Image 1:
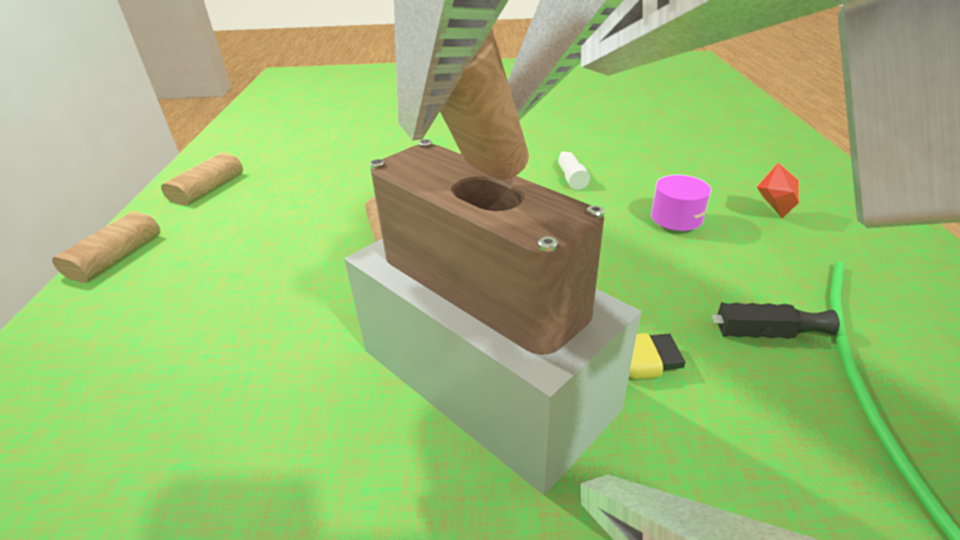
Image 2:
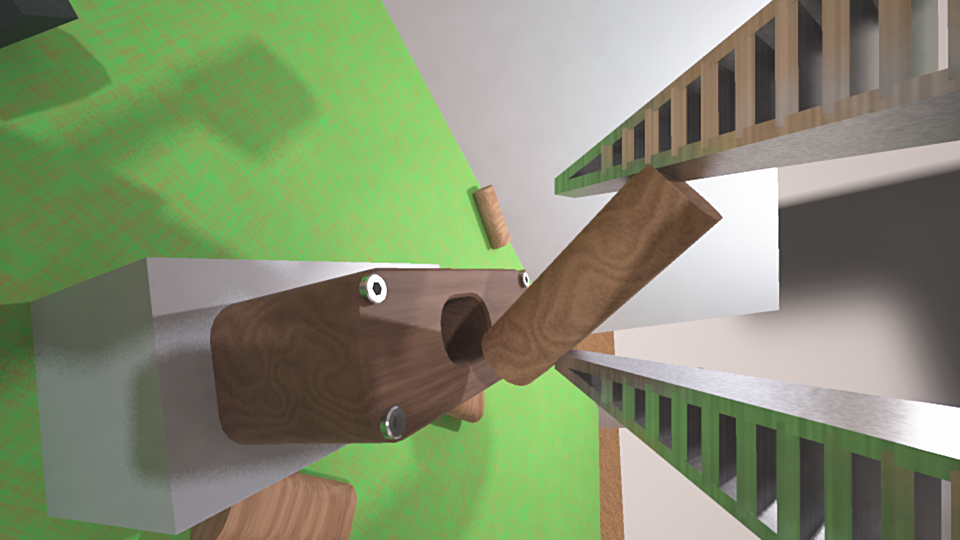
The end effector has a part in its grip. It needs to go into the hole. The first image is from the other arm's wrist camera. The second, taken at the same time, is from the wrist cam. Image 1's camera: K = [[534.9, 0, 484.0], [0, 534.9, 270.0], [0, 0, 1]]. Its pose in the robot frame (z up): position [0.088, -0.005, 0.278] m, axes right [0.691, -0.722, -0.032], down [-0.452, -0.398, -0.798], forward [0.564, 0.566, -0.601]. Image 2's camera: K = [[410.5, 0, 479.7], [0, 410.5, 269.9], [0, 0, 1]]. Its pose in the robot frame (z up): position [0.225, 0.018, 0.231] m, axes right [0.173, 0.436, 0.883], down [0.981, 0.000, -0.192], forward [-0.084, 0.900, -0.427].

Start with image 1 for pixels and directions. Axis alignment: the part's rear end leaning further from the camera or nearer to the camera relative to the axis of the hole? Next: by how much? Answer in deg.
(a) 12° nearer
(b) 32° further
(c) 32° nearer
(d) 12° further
c

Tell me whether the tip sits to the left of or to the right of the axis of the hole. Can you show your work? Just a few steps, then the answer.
Tip at (494,152), hole at (487,192)
Gap along the axis ≈ 13.7 mm
Pushed straight in, it lands at (495,181)
Its miss has a component of 8.3 px to the right
Scale that way ≈ 2.32 px/mm
Offset = 8.3 / 2.32 = 3.6 mm
So: right

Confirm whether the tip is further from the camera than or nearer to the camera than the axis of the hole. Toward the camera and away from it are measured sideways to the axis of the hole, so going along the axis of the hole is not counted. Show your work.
Image 1: tip at (494,152), hole at (487,192)
Image 2: tip at (518,351), hole at (469,328)
Let g be the gap along the axis, d the offset away from image 1's camera, and s the offset to the right in image 1
s ≈ 3.6 mm
In image 1 it looks 16.7 mm out along the axis: 0.88 g + 0.48 d = 16.7
In image 2 it looks 9.3 mm across the axis (down is positive): 0.68 d + 0.73 s = 9.3
Solving: g = 13.6 mm, d = 9.8 mm
So: further

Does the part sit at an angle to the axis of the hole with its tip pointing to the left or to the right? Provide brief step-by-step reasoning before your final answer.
Tip at (494,152)
30 mm back along its center line: (477,109)
If it were straight, that would be at (493,81)
The difference has a component of 16.6 px to the left
At about 2.62 px/mm, that's 16.6 / 2.62 = 6.3 mm
Its rear end leans asin(6.3 / 30) = 12° that way, so its tip points to the right
So: right

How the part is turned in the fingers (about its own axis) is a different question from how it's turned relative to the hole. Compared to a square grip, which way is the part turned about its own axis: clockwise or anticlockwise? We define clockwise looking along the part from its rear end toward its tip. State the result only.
anticlockwise

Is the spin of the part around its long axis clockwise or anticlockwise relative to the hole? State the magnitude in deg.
anticlockwise, 2°

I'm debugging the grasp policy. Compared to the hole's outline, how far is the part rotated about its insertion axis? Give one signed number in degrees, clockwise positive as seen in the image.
-2°
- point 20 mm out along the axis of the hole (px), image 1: (485,148)
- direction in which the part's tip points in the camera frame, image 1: [0.23, 0.34, 0.91]
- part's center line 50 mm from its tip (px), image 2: (635,238)
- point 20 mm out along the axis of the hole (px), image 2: (527,319)
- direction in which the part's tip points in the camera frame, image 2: [-0.55, 0.67, 0.50]
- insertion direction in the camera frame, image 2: [-0.88, 0.19, 0.43]
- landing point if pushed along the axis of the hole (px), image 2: (480,355)

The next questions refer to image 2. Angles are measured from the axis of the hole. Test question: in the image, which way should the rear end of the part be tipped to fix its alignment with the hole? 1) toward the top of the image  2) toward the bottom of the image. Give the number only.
2

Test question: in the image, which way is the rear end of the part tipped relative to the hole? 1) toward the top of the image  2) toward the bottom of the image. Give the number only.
1
